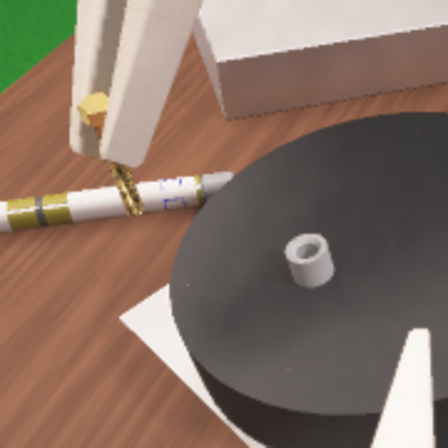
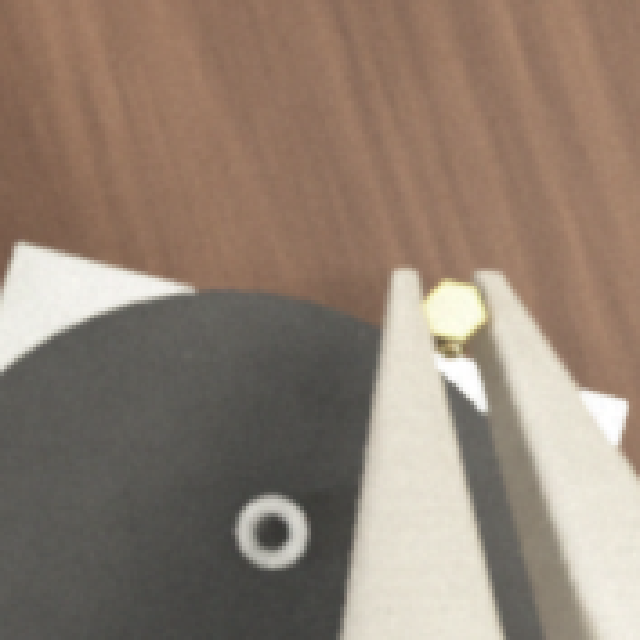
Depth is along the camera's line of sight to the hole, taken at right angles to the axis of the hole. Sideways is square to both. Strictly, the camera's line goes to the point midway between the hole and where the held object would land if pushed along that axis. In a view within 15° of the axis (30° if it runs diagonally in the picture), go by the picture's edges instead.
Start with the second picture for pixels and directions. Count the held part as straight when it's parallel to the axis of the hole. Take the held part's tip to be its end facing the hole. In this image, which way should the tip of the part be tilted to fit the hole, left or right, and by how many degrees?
Left, 4 degrees

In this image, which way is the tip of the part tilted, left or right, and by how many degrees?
Right, 4 degrees

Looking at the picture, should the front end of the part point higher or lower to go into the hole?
lower

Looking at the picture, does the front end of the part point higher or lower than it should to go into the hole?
higher

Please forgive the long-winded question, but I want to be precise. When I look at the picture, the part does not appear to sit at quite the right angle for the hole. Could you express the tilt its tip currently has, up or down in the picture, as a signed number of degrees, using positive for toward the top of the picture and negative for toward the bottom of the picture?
+2°

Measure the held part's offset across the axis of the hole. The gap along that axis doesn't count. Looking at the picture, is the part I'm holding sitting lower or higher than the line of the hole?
higher

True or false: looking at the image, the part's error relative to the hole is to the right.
True

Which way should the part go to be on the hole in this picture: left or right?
left

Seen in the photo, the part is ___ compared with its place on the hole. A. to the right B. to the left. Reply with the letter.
A
